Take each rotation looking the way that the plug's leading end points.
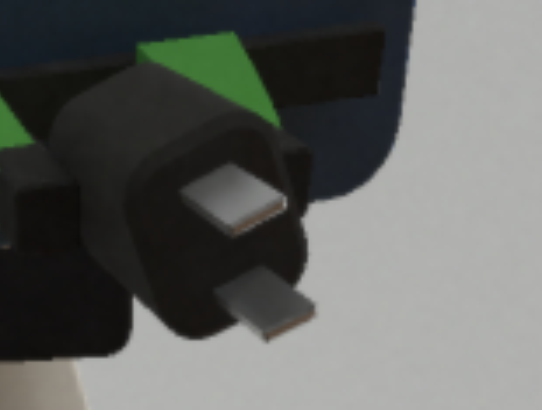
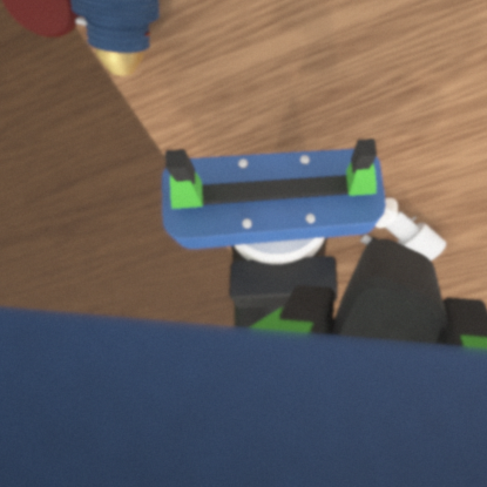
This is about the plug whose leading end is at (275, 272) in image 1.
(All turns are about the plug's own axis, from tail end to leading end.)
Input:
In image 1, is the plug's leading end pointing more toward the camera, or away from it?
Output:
toward
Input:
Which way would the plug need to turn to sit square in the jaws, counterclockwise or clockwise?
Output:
counterclockwise
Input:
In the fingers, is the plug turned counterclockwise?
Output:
no
